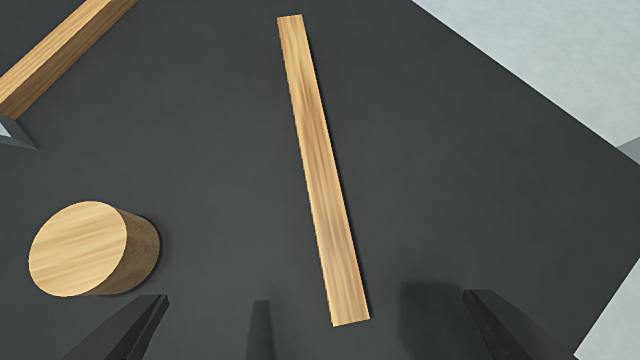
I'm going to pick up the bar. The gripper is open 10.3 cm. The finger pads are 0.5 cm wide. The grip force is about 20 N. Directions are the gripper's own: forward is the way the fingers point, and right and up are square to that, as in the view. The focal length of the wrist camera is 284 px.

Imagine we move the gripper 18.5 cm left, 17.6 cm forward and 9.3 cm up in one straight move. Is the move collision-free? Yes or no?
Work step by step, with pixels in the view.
Path of the gripper's tip: [316, 296] to [72, 28]
Height above the table: 10.1 cm to 4.2 cm
Nothing is in the way.
Answer: Yes

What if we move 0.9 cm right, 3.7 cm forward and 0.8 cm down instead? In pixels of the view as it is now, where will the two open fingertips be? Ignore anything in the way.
[226, 248] and [440, 245]

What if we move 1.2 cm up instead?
[160, 271] and [469, 267]

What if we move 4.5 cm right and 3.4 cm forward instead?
[302, 238] and [524, 235]

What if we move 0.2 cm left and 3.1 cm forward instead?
[195, 243] and [425, 240]

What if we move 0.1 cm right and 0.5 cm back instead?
[164, 311] and [472, 306]

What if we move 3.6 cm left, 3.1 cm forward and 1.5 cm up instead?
[109, 216] and [352, 213]

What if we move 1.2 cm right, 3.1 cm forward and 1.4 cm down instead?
[231, 268] and [450, 265]

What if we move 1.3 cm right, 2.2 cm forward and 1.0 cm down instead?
[228, 274] and [463, 270]
